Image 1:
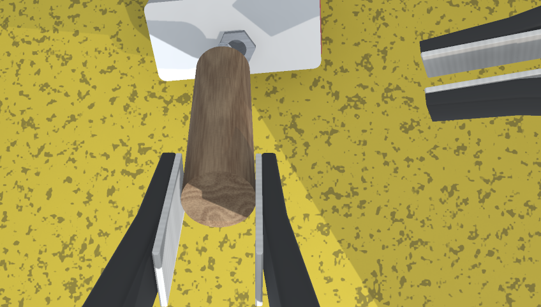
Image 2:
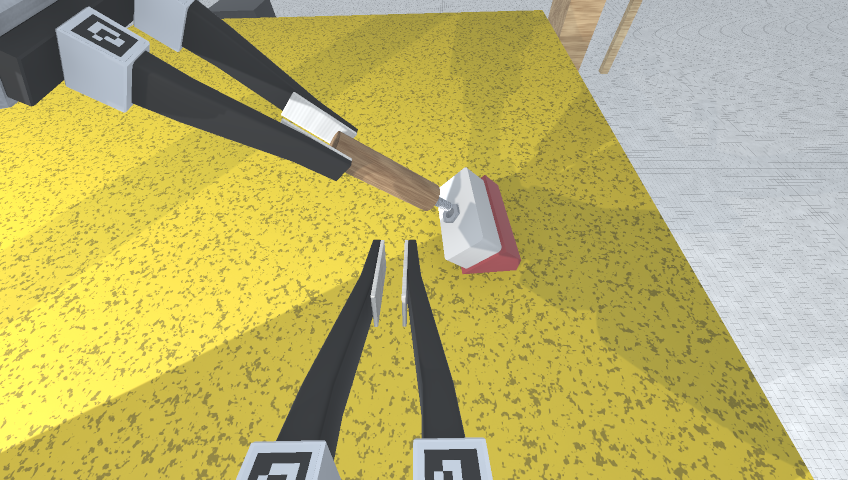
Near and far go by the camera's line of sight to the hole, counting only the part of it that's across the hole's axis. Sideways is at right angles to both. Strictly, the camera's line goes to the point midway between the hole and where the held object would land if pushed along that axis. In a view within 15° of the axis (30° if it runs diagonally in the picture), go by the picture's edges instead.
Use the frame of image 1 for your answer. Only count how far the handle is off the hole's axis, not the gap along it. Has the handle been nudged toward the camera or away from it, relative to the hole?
Away from it
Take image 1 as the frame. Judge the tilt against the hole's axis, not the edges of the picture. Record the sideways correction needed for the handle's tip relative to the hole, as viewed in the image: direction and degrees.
Right, 2.6°
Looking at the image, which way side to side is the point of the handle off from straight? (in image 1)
Left
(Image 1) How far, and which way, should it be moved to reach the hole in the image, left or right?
5 mm right
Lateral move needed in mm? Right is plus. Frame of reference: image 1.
5 mm
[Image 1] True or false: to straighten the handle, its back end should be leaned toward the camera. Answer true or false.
true
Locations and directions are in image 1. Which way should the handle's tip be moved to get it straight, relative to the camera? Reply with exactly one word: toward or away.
away
